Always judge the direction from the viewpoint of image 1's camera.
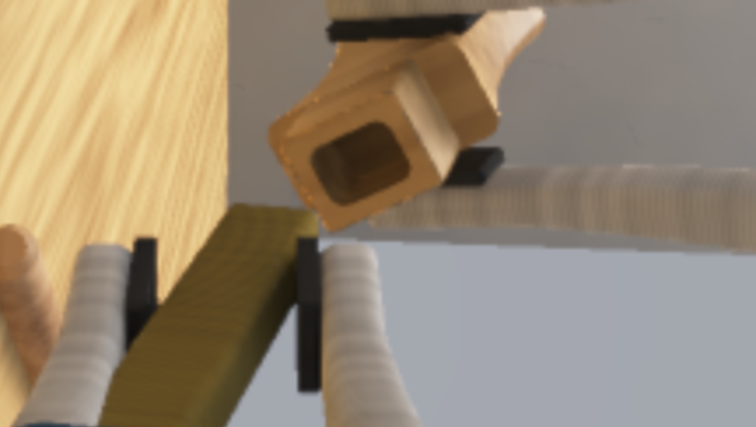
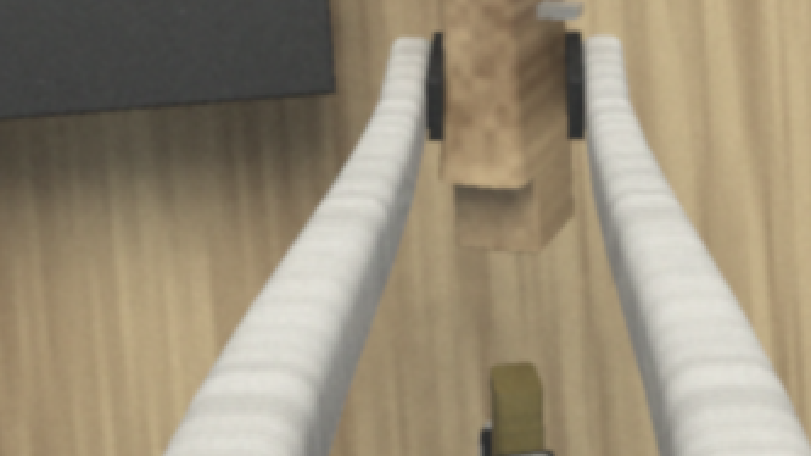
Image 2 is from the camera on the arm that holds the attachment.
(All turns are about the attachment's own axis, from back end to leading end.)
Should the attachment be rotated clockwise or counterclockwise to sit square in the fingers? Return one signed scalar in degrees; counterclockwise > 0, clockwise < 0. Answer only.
-20.6
